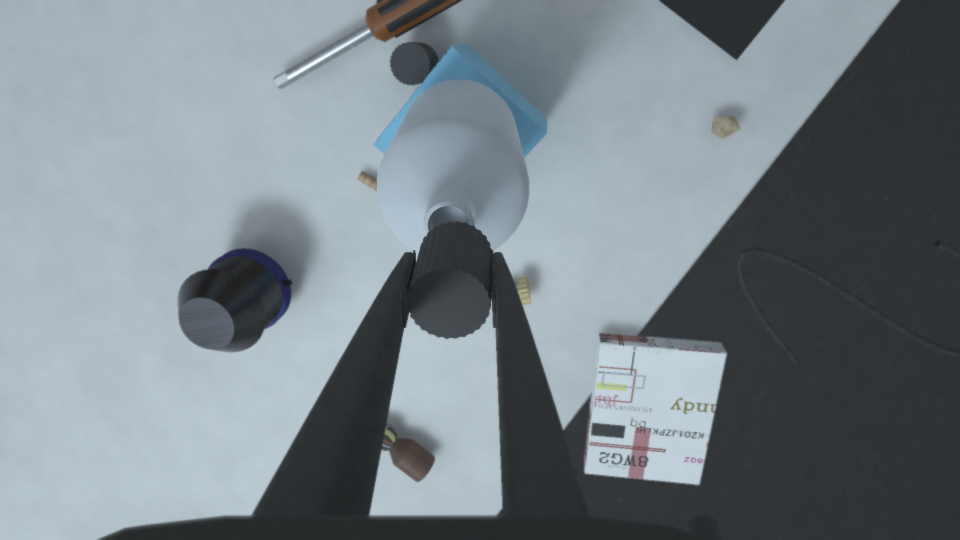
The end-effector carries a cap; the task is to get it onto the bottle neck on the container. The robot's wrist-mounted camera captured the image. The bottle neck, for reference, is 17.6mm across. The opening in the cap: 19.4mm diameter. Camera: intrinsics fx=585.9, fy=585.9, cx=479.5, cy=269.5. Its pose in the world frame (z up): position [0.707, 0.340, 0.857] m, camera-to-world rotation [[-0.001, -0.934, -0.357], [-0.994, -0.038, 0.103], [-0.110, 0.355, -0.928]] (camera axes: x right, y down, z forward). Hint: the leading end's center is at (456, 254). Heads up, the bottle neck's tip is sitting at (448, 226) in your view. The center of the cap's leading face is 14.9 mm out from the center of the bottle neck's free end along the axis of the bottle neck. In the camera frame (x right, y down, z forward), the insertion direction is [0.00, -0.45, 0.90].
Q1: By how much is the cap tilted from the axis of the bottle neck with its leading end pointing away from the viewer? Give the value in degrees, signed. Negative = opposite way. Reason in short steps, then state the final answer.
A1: If it were straight, the cap would be seen about 25° from end-on
It's seen about 29° from end-on
Its tail end leans 29 - 25 = 4° away from the viewer, so its leading end points toward the viewer
=> -4
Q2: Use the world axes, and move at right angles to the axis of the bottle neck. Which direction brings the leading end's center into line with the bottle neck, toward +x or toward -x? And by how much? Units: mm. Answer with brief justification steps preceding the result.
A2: Move to the right ≈ -3.3 mm, along [-0.12, -0.99, -0.12]
Move away from the viewer ≈ -3.2 mm, along [-0.99, 0.13, -0.08]
x: -3.3 × -0.12 + -3.2 × -0.99 = 3.6 mm
=> +x, 3.6 mm
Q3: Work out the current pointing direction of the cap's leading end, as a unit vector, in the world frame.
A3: [0.15, 0.07, -0.99]
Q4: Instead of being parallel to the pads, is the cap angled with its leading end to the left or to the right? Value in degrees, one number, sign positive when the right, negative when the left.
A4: 2
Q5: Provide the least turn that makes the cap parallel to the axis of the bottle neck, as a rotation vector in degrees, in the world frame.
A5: [2, 3, 1]
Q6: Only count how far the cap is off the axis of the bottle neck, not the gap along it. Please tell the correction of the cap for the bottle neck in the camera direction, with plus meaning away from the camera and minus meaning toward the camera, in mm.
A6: -3.2 mm
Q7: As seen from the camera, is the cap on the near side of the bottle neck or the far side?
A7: far
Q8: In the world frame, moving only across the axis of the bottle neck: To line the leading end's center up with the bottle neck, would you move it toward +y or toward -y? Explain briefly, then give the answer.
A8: Move to the right ≈ -3.3 mm, along [-0.12, -0.99, -0.12]
Move away from the viewer ≈ -3.2 mm, along [-0.99, 0.13, -0.08]
y: -3.3 × -0.99 + -3.2 × 0.13 = 2.9 mm
=> +y
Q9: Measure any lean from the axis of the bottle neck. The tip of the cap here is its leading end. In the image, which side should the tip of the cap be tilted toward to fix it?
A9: Left
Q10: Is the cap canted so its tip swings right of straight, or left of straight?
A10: Right
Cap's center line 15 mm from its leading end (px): (452, 278)
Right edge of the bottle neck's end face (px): (474, 228)
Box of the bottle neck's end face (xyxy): [422, 201, 474, 249]
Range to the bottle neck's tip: 19.8 cm
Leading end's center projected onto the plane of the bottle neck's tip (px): (457, 235)
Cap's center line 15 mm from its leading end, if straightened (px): (454, 275)
